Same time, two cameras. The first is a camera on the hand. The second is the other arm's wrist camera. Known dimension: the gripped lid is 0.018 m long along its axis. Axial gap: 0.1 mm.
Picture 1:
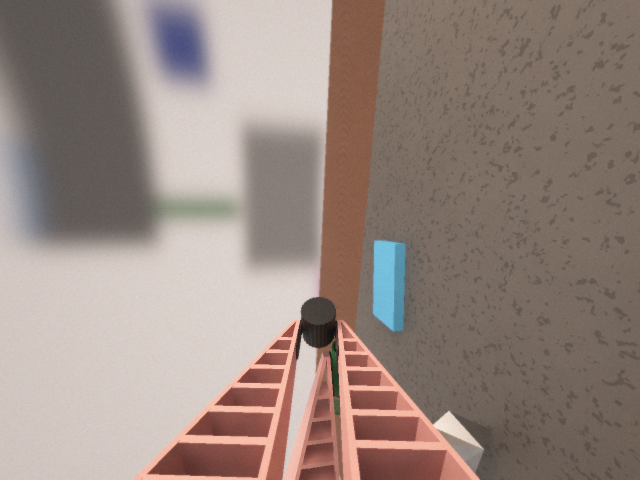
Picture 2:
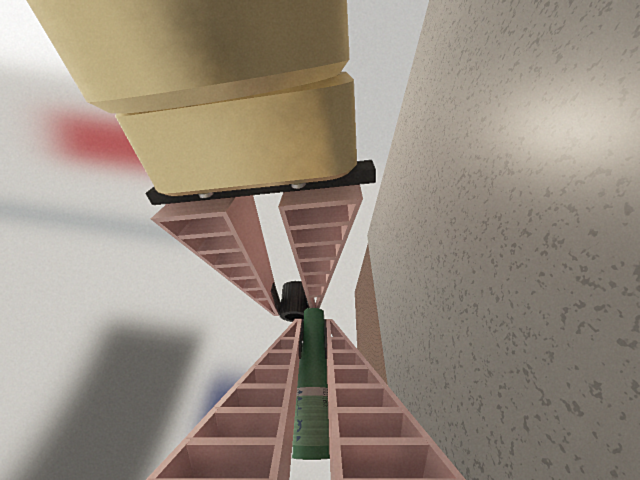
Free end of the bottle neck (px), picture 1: (342, 347)
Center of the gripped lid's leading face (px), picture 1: (318, 333)
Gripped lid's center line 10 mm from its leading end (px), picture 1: (318, 321)
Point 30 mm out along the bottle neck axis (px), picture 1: (345, 306)
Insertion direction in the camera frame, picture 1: [0.00, 0.82, 0.57]
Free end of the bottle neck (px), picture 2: (314, 311)
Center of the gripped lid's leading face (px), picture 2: (294, 317)
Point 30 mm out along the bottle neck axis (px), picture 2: (314, 263)
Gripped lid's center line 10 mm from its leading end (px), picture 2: (295, 300)
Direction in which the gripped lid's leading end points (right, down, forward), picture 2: [0.00, 0.80, -0.60]
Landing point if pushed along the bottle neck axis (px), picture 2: (294, 317)
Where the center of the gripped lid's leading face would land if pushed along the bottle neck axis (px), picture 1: (318, 333)
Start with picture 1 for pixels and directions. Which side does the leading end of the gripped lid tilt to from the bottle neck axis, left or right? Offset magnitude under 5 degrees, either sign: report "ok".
ok
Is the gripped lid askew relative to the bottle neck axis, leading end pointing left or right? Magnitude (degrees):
0 degrees
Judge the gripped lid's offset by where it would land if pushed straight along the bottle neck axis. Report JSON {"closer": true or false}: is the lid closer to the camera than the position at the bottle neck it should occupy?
{"closer": false}
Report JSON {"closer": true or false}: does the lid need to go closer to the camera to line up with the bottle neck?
{"closer": true}
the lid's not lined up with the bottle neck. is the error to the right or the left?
to the left
